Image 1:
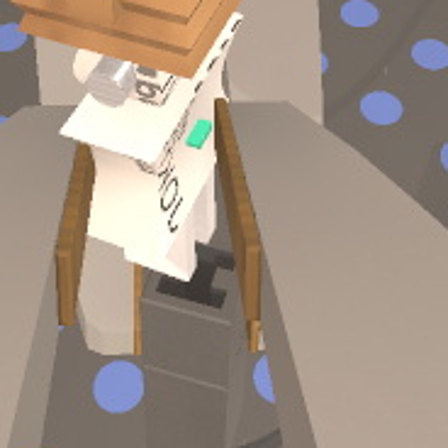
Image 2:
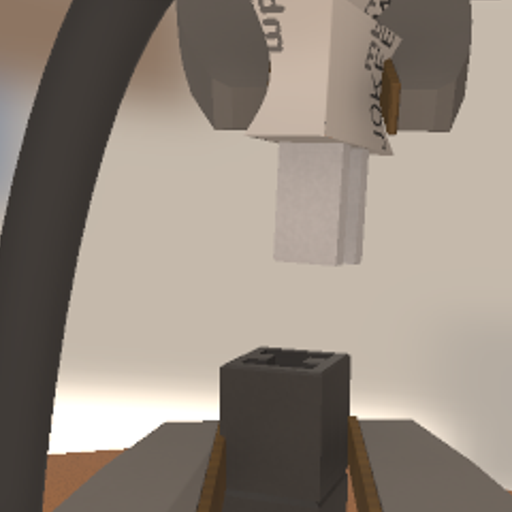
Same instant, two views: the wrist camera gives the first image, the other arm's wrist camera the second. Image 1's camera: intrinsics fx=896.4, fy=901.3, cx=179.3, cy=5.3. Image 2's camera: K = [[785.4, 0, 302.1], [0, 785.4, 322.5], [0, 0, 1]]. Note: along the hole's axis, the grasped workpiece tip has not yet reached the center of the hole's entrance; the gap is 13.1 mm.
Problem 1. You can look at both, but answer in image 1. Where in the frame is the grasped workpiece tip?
(171, 245)
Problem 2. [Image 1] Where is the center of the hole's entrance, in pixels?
(197, 272)
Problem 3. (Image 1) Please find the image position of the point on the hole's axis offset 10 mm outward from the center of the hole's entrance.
(198, 230)
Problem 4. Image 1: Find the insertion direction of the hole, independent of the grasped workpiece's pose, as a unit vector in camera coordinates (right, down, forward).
[0.00, 0.80, 0.61]
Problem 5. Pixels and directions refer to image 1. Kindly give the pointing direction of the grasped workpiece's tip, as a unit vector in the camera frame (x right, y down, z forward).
[0.04, 0.78, 0.62]
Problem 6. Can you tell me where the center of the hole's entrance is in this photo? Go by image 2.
(288, 358)
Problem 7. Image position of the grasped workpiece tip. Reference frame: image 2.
(318, 262)
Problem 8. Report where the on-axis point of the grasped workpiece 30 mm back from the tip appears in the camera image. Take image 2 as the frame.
(330, 45)
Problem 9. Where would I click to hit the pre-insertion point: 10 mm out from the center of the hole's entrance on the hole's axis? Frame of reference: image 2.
(289, 287)
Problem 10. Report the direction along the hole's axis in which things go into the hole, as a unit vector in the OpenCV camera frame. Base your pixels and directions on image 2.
[-0.02, 0.99, 0.16]
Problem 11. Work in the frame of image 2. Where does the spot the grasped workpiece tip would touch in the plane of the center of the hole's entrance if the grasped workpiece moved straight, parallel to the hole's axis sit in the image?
(316, 352)
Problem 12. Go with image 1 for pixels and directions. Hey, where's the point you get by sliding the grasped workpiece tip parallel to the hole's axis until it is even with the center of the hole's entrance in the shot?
(172, 300)
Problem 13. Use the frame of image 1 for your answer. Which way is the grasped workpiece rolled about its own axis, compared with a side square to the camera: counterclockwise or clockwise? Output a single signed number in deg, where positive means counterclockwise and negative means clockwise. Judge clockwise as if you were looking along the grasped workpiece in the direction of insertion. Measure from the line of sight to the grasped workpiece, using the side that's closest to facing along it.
-29
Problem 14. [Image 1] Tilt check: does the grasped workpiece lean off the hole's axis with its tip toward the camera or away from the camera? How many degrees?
Away, 1°
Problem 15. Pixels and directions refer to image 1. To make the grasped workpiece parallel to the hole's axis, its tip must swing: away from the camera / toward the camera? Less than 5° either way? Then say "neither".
neither
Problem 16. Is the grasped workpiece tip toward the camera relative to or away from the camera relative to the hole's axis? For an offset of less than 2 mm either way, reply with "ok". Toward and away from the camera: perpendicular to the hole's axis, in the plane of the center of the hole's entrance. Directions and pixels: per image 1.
Toward
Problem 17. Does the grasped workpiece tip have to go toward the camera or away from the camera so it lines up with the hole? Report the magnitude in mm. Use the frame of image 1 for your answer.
Away, 5.0 mm
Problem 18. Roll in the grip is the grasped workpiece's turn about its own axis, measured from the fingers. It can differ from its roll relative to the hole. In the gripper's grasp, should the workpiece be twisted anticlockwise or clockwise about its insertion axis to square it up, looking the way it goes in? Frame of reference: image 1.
Anticlockwise
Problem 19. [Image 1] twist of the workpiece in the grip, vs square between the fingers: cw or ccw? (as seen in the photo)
cw
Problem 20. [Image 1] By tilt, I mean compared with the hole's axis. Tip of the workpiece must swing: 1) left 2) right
1
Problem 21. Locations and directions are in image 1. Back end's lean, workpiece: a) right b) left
b
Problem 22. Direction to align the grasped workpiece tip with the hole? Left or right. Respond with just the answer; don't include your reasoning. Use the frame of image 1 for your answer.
Right
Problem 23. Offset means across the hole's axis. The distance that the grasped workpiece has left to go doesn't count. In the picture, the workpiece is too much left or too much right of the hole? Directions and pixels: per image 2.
Too much right
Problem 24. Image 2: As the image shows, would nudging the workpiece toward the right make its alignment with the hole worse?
Yes
